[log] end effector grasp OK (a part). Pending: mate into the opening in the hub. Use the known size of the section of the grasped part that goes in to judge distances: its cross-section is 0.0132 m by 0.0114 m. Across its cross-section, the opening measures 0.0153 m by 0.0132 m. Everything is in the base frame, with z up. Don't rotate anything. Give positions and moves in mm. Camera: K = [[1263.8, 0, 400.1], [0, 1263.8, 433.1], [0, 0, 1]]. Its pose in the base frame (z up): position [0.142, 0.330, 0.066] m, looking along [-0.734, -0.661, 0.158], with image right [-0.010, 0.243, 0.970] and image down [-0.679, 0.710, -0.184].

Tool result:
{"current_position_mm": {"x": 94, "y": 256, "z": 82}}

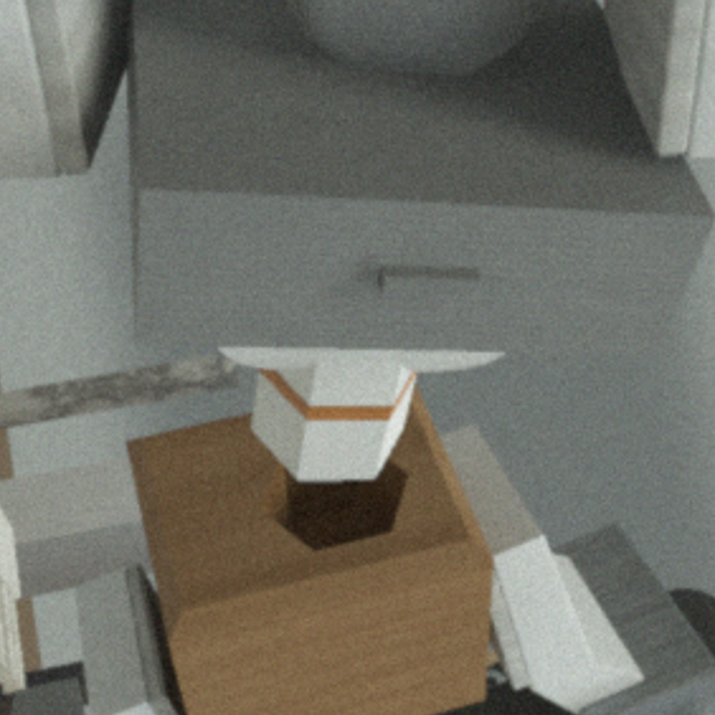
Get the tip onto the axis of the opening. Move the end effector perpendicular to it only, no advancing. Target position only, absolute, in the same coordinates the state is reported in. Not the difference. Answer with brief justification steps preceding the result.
Now at {"x": 94, "y": 256, "z": 82}
Move by {"x": 0, "y": -7, "z": 1}
x: 94 + 0 = 94
y: 256 - 7 = 249
z: 82 + 1 = 83
Final answer: {"x": 94, "y": 249, "z": 83}
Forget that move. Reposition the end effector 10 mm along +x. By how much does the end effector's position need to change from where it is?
{"x": 10, "y": 0, "z": 0}
